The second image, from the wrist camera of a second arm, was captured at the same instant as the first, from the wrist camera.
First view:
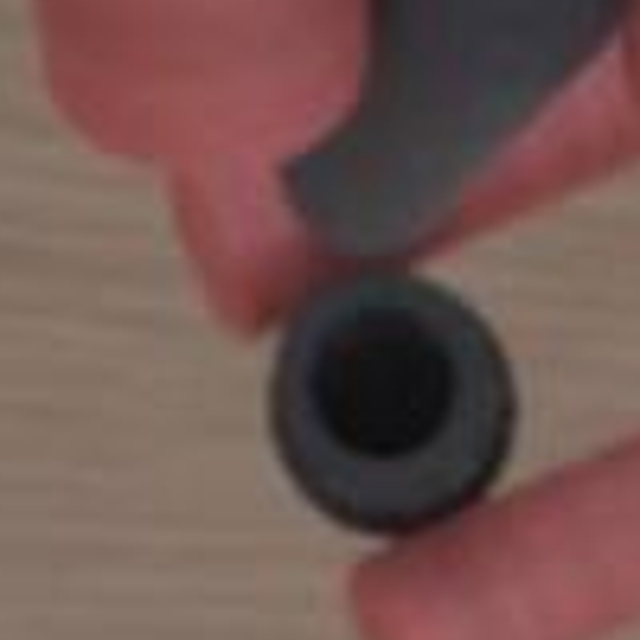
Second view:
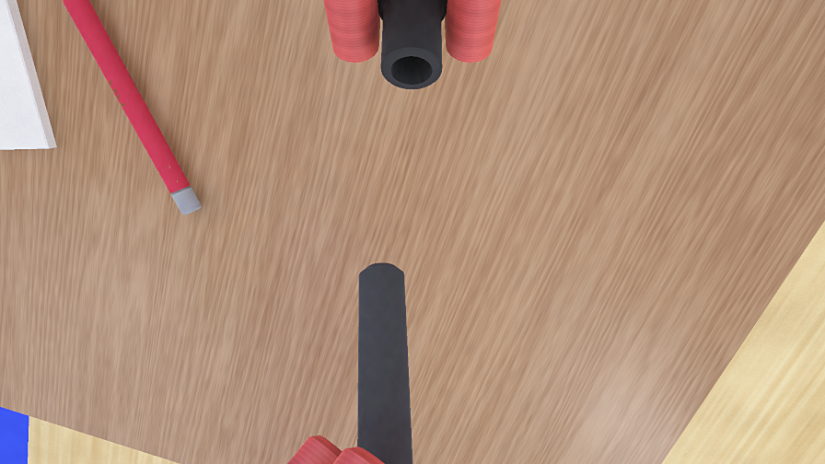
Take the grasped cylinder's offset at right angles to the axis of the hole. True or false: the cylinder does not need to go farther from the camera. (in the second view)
False
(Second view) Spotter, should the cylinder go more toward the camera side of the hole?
No
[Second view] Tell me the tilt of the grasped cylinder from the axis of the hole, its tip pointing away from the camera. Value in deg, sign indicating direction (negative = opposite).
8.9
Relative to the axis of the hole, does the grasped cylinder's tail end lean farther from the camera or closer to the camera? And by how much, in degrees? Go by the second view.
Closer, 8.9°
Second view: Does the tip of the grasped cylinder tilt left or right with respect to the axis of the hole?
Left
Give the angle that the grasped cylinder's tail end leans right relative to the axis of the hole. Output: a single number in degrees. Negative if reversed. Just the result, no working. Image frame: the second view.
3.1
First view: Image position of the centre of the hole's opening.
[383, 383]
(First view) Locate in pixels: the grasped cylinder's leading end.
[361, 165]
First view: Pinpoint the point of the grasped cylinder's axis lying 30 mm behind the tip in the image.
[464, 29]
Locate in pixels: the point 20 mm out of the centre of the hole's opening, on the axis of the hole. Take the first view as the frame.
[369, 349]
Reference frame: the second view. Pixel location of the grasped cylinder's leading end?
[381, 269]
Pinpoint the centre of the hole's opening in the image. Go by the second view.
[411, 71]
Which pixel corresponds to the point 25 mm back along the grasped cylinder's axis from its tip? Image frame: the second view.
[384, 423]
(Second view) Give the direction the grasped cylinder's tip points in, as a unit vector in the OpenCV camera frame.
[-0.05, -0.87, 0.49]
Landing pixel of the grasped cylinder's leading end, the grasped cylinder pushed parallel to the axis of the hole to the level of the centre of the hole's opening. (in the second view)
[388, 61]
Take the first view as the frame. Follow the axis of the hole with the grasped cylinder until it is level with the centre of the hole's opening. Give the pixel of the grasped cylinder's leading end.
[392, 286]
